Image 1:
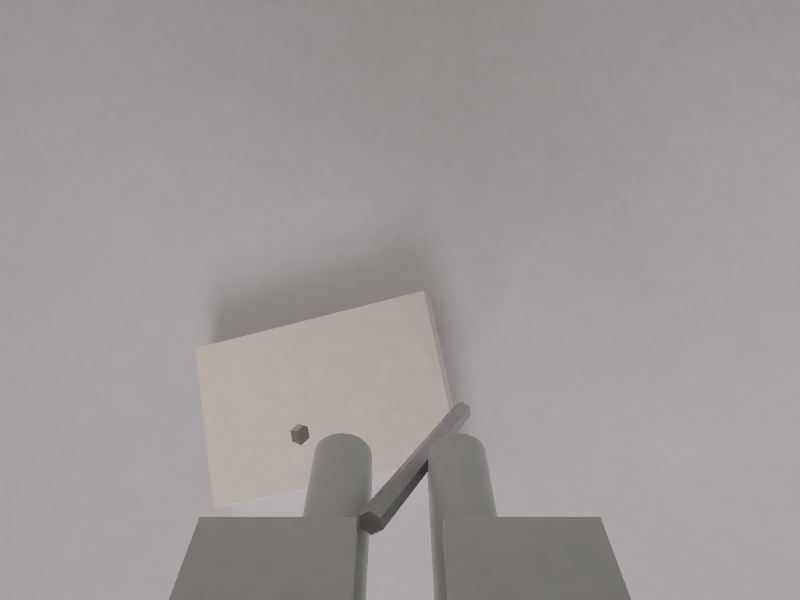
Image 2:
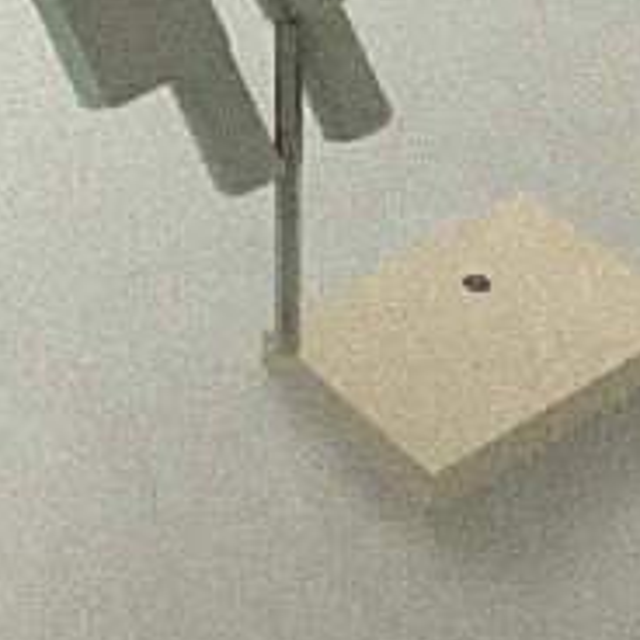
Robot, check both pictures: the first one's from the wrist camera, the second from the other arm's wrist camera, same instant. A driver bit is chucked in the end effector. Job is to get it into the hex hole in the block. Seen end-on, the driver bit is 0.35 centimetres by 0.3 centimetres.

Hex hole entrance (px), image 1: (299,434)
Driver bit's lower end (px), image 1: (462,410)
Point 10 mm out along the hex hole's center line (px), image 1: (280,433)
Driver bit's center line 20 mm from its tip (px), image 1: (432,446)
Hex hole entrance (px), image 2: (476,283)
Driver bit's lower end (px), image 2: (288,352)
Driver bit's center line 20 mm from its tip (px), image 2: (288,213)
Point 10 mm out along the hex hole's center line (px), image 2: (484,230)
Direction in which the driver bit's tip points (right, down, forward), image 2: [0.04, 0.97, 0.22]
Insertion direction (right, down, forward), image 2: [0.03, 0.83, 0.55]
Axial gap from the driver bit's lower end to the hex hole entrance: 3 mm
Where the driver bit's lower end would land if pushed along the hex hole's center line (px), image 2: (287,370)
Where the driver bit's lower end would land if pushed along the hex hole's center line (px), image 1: (464,411)
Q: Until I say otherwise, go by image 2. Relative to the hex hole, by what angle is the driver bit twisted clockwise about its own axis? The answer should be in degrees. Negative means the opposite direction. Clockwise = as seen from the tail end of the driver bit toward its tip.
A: 13
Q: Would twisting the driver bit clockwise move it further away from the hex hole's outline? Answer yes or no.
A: Yes
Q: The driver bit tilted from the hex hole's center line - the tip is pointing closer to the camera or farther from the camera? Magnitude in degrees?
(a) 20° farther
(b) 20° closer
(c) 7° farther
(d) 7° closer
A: b
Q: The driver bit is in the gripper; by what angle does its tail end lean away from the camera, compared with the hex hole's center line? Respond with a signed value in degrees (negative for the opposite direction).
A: 20
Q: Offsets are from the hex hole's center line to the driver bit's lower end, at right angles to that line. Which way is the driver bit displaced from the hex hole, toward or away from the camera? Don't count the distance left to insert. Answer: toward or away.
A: toward
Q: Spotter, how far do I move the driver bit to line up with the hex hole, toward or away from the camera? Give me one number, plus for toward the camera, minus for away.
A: -23 mm
